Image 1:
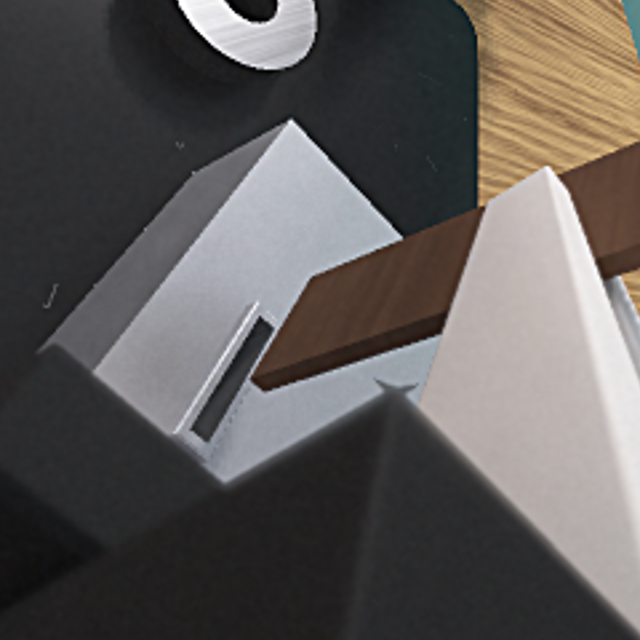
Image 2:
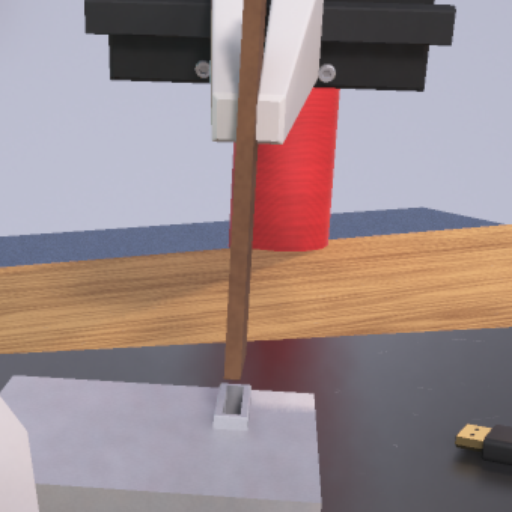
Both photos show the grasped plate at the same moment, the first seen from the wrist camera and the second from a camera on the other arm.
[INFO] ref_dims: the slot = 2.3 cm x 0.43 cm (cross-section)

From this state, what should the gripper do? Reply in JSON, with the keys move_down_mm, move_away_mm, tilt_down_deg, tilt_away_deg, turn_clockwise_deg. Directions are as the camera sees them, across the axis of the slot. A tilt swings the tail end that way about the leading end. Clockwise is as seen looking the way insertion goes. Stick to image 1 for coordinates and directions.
{"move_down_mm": 4.0, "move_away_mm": -4.8, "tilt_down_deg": 0, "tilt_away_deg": 0, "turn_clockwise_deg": -1}
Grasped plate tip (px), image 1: (288, 331)
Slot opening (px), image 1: (235, 375)
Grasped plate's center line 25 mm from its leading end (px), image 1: (386, 294)
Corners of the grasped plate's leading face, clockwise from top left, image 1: (310, 277), (323, 289), (263, 393), (248, 379)
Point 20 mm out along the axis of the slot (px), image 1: (310, 348)
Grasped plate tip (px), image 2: (235, 366)
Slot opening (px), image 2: (233, 399)
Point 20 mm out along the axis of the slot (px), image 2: (237, 319)
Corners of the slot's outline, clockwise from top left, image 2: (227, 385), (243, 386), (240, 414), (222, 413)
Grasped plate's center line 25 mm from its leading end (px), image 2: (241, 261)
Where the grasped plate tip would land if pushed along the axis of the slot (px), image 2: (233, 407)
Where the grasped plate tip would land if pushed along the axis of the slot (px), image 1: (252, 344)
